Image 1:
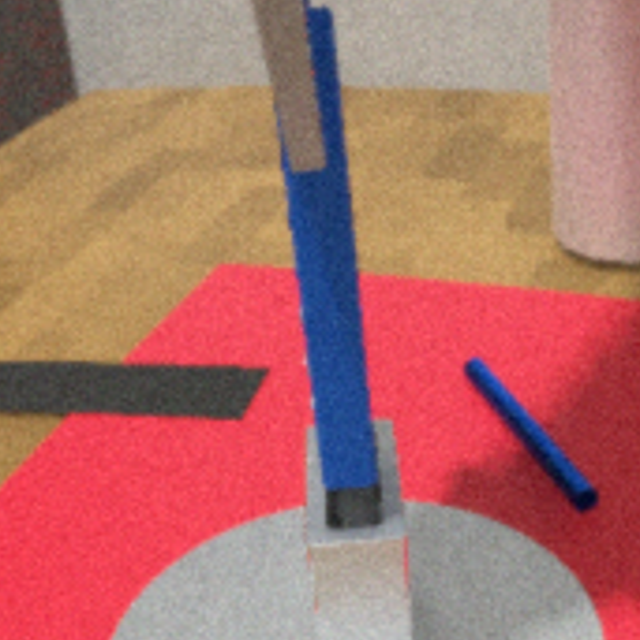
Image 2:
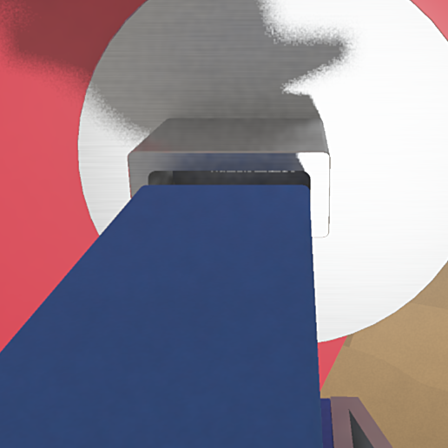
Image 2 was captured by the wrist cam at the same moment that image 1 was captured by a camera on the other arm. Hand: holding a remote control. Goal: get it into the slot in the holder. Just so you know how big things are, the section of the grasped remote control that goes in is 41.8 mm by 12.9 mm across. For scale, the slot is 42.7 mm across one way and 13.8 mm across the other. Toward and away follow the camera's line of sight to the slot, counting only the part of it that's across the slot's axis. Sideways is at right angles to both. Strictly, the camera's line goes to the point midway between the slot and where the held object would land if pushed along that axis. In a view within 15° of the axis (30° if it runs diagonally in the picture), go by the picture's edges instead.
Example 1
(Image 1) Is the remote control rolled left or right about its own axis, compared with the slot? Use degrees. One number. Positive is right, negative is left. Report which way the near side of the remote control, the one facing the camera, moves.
0

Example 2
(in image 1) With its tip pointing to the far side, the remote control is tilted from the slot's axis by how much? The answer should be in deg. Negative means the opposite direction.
0

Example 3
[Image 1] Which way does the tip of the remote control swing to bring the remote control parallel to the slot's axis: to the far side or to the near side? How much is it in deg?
0°

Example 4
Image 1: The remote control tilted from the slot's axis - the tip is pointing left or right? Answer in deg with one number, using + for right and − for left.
0

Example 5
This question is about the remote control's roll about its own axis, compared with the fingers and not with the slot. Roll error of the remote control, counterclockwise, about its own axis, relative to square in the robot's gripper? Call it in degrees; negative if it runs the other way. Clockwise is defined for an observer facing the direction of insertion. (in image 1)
0

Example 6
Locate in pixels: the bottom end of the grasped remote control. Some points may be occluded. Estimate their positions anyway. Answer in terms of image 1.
[348, 442]

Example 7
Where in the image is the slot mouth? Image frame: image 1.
[352, 476]

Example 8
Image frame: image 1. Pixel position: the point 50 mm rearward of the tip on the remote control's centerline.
[328, 257]

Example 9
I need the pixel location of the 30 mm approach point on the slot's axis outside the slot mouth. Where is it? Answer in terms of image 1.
[341, 374]

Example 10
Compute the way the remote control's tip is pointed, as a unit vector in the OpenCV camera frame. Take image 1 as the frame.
[0.09, 0.78, 0.62]

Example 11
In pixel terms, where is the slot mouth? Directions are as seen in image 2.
[230, 195]

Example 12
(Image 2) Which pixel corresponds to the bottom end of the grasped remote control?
[225, 208]

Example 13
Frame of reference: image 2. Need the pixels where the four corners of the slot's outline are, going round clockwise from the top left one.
[147, 170], [311, 170], [310, 220], [150, 220]

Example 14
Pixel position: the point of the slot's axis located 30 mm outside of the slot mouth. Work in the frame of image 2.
[215, 236]

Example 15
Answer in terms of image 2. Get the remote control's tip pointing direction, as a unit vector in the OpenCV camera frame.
[0.00, -0.30, 0.95]

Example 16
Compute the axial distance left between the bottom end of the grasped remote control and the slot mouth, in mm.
11 mm

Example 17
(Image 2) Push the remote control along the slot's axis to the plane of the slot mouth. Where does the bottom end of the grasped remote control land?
[230, 195]

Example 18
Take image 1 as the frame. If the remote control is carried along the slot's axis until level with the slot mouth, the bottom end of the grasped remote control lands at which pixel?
[352, 476]

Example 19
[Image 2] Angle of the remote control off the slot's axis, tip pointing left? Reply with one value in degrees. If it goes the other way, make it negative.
0

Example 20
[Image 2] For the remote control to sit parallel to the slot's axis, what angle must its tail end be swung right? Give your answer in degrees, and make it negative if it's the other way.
0
